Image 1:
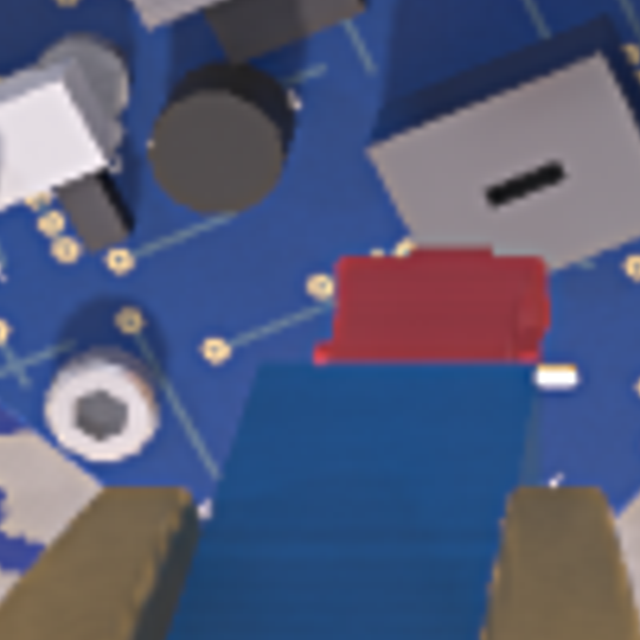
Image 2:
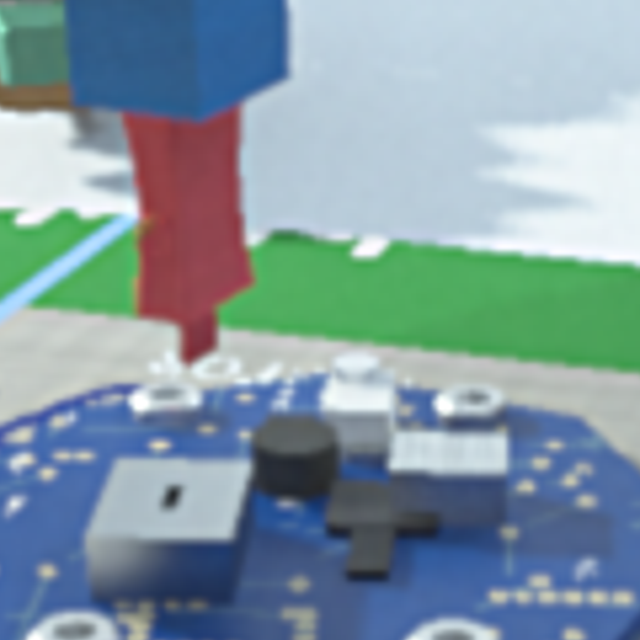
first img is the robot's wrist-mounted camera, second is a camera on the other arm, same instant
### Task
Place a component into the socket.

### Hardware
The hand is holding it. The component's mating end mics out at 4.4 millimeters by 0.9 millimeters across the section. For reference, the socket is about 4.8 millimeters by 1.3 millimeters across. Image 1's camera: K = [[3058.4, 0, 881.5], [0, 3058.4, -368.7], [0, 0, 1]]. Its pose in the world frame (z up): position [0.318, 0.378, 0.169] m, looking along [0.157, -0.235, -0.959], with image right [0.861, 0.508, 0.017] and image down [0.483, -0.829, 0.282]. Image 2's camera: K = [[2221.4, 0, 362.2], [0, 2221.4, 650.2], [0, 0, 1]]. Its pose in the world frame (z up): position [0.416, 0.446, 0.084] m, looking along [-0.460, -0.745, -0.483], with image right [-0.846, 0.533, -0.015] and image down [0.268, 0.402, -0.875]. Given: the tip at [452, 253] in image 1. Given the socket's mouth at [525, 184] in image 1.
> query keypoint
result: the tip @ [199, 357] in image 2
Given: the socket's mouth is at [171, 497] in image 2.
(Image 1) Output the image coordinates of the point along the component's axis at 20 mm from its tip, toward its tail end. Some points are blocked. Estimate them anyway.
[405, 455]
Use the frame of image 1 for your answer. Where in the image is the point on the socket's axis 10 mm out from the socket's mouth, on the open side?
[507, 268]
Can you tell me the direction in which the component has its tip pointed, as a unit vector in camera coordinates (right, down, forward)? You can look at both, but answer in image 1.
[-0.02, -0.29, 0.96]
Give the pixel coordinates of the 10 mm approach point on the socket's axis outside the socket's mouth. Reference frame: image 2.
[164, 381]
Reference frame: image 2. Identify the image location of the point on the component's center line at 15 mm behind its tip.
[188, 170]
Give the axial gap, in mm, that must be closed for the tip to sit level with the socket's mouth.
11 mm
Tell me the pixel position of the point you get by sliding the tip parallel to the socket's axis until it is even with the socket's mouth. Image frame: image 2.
[206, 487]
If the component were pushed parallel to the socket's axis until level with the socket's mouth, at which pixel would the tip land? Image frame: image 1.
[475, 159]
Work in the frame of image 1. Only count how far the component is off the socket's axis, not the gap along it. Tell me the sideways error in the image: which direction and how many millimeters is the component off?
Left, 3 mm
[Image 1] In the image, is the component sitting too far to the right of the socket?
No
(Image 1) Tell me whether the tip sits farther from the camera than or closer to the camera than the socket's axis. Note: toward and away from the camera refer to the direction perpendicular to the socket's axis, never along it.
Closer
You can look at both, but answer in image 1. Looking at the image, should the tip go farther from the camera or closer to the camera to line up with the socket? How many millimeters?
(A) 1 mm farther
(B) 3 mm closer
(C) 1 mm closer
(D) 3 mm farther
A
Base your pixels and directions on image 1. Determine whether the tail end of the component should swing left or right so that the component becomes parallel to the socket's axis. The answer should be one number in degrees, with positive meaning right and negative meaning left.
-0.4
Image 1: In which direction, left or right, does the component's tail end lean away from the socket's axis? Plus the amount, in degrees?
0.4° right
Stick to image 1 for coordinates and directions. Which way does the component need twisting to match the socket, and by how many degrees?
Counterclockwise, 23.8°
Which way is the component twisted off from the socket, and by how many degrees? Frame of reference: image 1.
Clockwise, 23.8°
